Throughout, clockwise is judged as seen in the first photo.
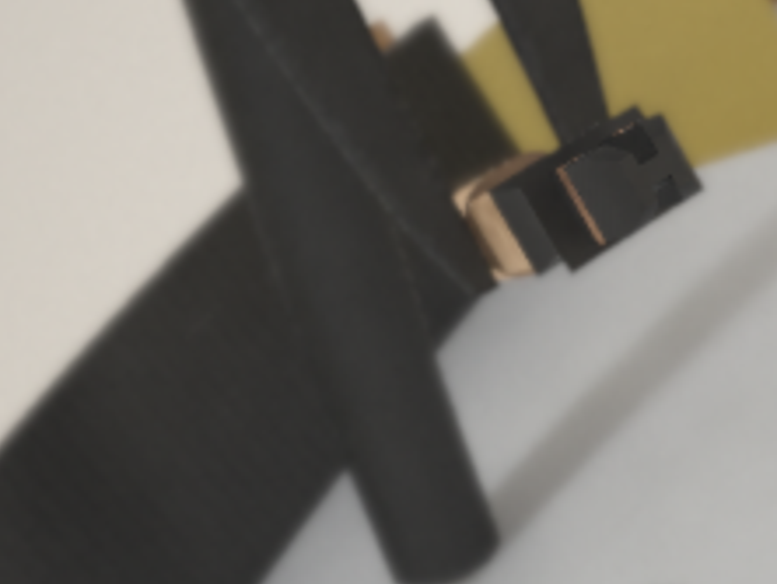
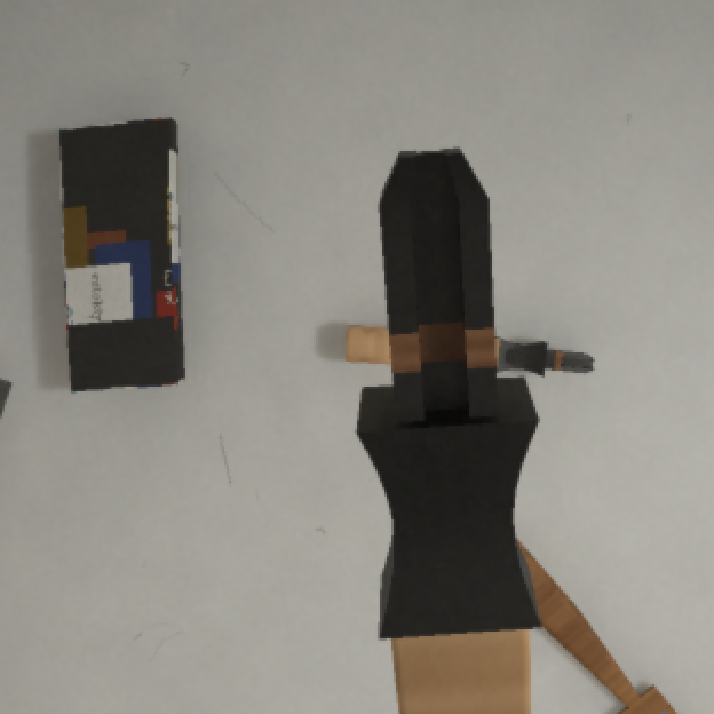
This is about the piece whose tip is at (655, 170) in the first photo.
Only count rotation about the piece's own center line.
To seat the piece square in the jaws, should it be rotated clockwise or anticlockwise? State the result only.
clockwise

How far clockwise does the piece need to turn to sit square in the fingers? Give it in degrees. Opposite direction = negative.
3
